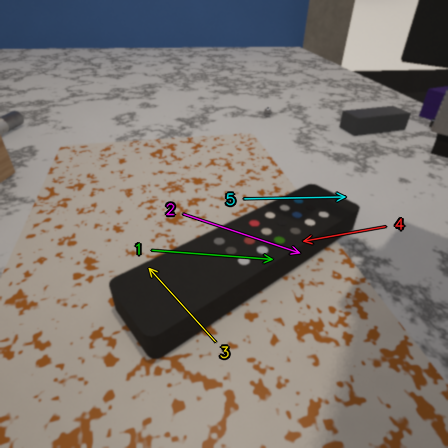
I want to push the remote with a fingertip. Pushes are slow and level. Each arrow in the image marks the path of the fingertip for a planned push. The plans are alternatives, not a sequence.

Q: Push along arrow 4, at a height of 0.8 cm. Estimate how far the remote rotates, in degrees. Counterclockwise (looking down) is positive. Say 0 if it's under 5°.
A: 12

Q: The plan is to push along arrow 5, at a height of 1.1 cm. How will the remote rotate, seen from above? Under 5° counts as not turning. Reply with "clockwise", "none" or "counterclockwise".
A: clockwise

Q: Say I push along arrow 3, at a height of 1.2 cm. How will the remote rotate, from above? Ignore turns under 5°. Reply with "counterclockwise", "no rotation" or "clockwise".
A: clockwise
